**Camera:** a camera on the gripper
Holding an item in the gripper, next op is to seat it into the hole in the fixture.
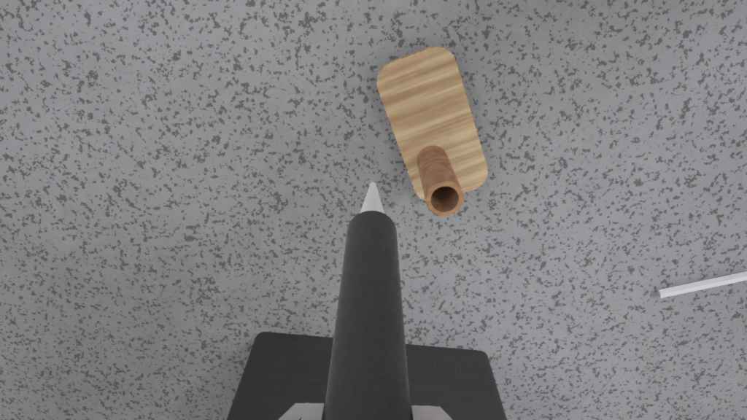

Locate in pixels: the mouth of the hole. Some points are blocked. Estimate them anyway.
x=444, y=199
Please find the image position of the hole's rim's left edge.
x=430, y=201
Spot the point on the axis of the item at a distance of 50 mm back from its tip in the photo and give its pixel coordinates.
x=371, y=256
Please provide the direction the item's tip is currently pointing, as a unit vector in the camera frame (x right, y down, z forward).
[0.01, -0.41, 0.91]
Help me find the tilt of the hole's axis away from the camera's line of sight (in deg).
24 degrees
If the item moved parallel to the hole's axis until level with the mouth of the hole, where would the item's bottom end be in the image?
x=373, y=179
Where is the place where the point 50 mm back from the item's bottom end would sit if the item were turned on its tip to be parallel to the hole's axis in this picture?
x=371, y=256
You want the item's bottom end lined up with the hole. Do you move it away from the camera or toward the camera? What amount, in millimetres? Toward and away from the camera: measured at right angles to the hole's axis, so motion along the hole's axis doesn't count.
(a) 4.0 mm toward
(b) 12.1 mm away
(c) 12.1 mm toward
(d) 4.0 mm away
b
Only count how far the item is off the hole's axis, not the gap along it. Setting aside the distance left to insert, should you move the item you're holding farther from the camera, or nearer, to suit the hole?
Farther
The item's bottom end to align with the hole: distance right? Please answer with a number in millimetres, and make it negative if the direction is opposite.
24.1
